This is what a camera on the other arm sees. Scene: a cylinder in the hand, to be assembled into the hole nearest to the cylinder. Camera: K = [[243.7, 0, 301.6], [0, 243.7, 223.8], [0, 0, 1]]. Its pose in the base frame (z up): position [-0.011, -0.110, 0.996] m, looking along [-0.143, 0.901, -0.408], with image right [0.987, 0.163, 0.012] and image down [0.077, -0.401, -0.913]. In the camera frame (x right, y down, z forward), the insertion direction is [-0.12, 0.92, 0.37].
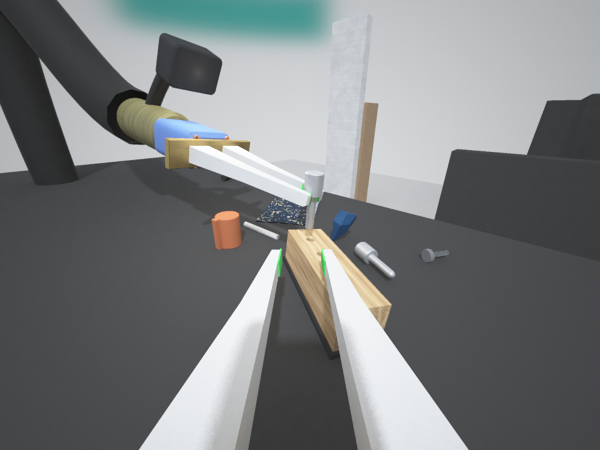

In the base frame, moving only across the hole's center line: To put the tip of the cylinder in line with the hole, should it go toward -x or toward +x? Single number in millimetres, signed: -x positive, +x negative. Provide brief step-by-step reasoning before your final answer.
Move to the right ≈ 2.2 mm, along [0.99, 0.07, -0.10]
Move away from the viewer ≈ -1.1 mm, along [-0.08, 1.00, -0.04]
x: 2.2 × 0.99 + -1.1 × -0.08 = 2.3 mm
=> -2.3
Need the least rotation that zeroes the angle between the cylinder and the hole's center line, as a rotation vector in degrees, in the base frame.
[-3, 2, 0]
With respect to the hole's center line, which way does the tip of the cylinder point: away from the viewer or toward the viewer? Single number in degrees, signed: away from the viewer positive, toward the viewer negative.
3
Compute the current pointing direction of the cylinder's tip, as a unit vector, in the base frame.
[-0.07, 0.00, -1.00]
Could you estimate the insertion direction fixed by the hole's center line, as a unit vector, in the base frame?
[-0.10, -0.05, -0.99]
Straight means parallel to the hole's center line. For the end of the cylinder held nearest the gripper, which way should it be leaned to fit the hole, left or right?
right
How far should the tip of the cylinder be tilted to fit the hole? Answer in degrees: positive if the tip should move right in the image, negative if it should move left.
-2°
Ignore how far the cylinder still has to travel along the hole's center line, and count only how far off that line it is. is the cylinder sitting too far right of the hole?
no
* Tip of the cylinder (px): (309, 230)
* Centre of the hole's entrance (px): (310, 239)
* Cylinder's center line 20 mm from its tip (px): (311, 206)
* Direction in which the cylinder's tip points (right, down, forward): [-0.08, 0.91, 0.42]
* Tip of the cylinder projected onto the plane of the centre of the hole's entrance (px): (307, 238)
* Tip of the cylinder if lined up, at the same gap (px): (311, 231)
